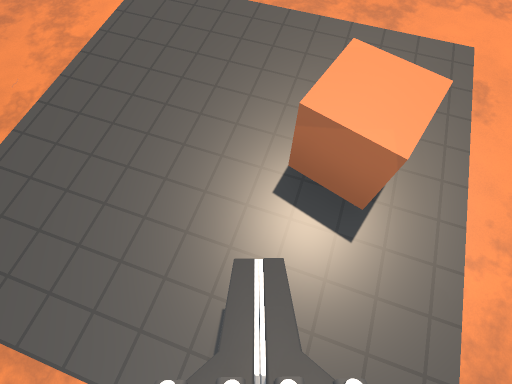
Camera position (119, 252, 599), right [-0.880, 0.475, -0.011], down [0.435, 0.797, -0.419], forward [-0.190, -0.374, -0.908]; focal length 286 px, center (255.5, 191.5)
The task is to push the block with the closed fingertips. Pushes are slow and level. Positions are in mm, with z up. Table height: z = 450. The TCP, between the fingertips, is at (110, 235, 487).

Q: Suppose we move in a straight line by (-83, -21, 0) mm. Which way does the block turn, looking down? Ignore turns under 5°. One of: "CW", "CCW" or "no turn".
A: CCW

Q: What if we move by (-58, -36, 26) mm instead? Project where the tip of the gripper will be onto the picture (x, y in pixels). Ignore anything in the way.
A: (345, 101)

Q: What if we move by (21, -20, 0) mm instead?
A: (187, 250)
